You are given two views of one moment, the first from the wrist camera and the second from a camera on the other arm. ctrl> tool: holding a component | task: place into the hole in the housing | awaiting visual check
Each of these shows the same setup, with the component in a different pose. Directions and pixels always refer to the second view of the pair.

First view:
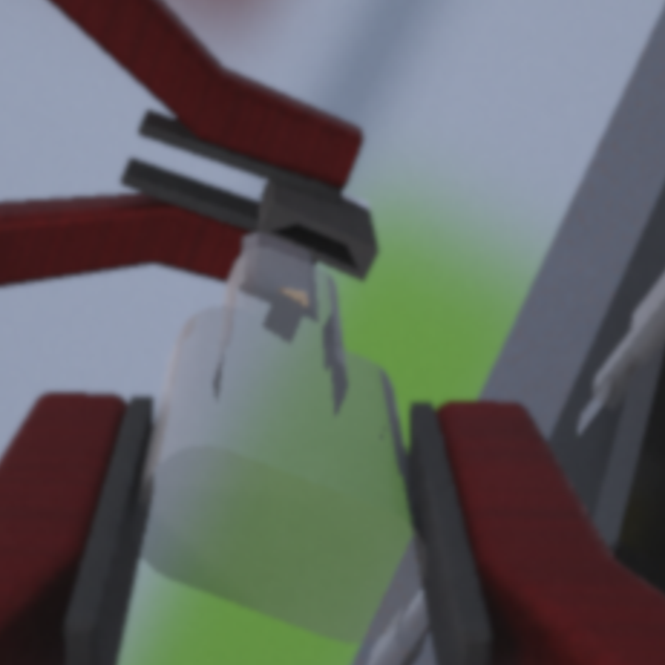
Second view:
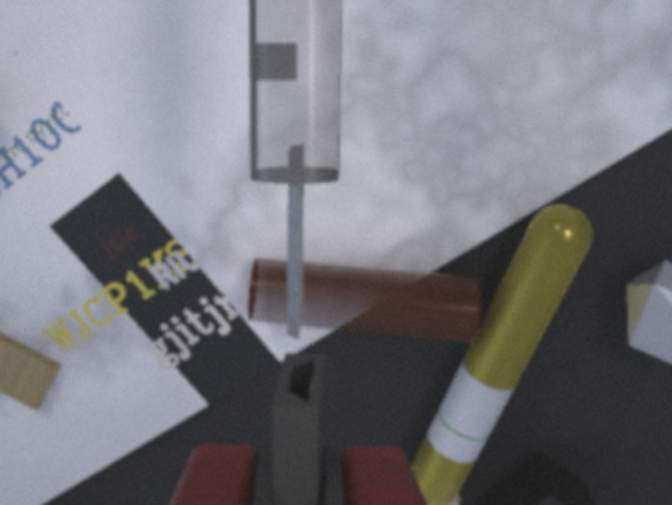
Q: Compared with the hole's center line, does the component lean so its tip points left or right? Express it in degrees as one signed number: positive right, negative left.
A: 0
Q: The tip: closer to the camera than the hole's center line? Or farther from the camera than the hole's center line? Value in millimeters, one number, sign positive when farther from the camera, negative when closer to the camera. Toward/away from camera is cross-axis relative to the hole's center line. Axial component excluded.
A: -6
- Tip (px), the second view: (295, 325)
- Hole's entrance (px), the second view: (300, 378)
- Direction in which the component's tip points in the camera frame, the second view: [0.00, 0.98, 0.22]

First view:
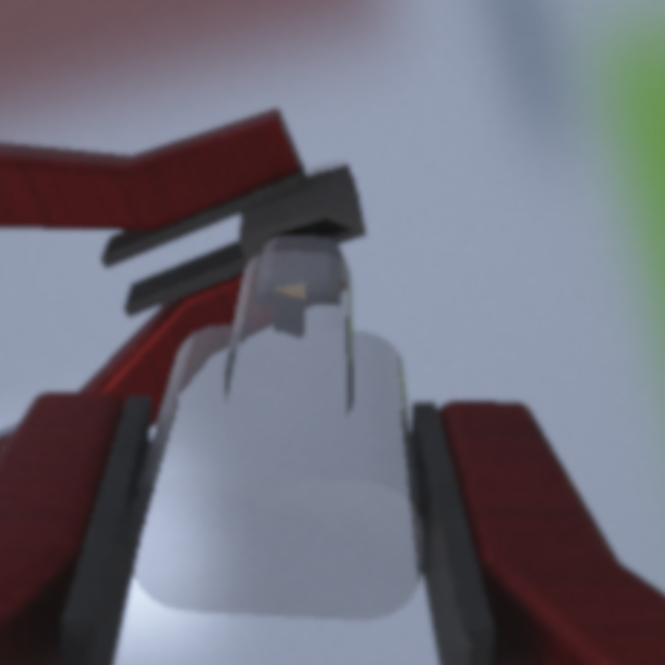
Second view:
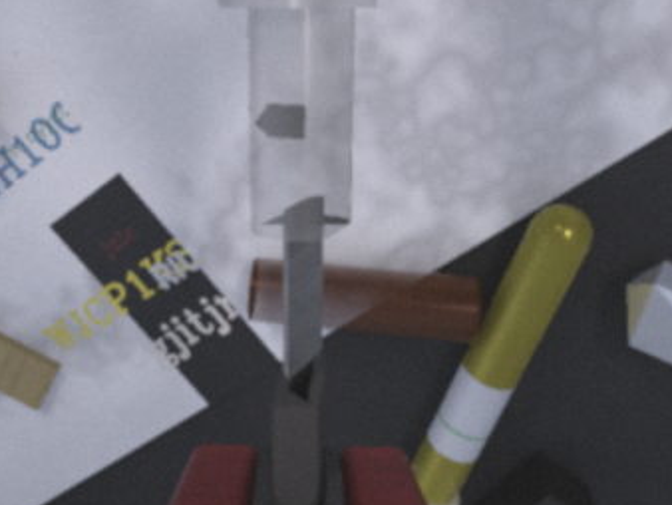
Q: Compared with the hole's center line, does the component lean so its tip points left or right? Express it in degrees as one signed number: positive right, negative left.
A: 0
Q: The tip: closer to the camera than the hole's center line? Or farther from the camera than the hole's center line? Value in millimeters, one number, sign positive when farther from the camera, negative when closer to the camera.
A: 0
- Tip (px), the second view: (301, 363)
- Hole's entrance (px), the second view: (300, 378)
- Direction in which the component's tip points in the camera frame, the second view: [0.00, 0.96, 0.26]

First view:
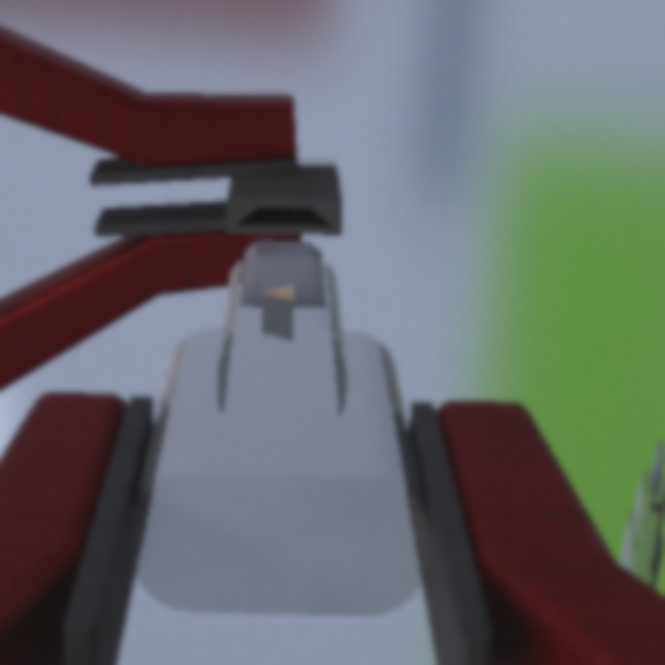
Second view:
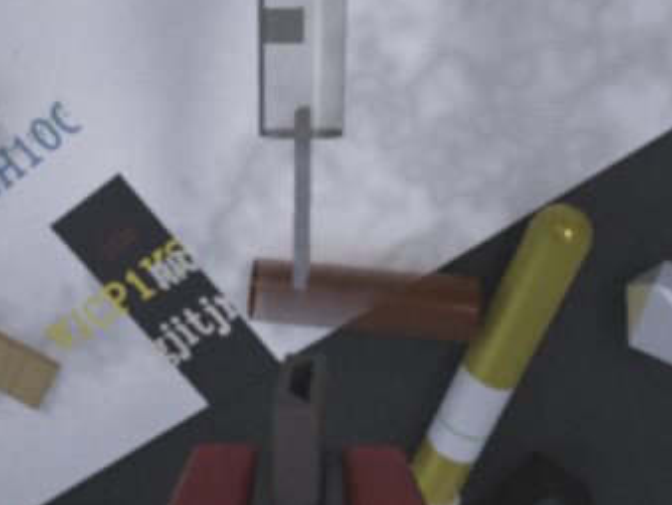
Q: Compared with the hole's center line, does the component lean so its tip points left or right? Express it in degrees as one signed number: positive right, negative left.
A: 0
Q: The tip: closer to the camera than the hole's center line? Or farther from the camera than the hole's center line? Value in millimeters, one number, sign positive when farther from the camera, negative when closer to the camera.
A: 0
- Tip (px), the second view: (301, 278)
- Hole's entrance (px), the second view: (300, 378)
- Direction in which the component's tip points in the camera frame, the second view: [0.00, 0.97, 0.22]

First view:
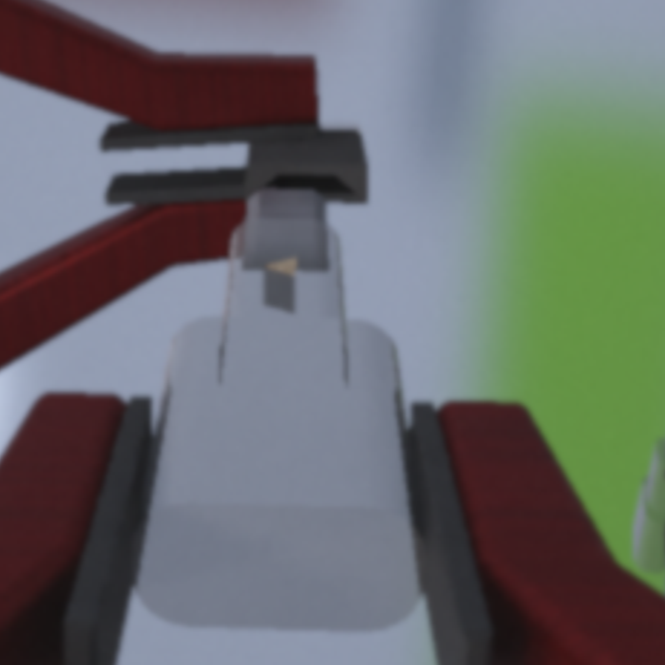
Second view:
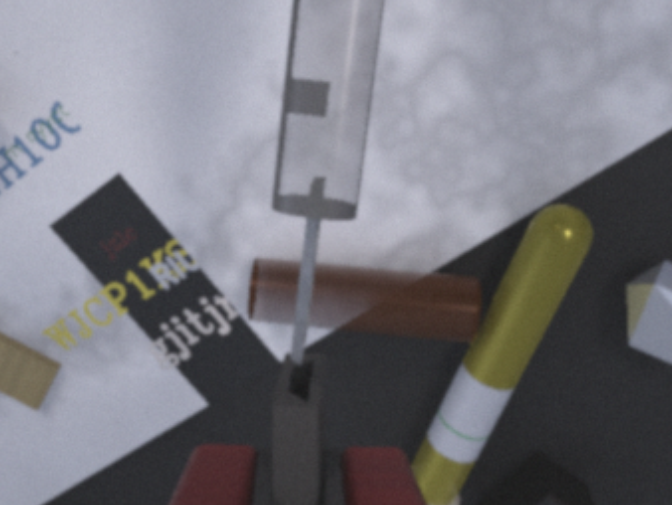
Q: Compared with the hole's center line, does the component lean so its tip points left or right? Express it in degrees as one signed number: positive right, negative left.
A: -6
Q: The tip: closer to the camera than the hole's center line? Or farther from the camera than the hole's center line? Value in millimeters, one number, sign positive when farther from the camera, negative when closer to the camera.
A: -3
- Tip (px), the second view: (298, 349)
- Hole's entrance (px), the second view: (300, 378)
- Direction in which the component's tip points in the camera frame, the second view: [-0.10, 0.97, 0.24]
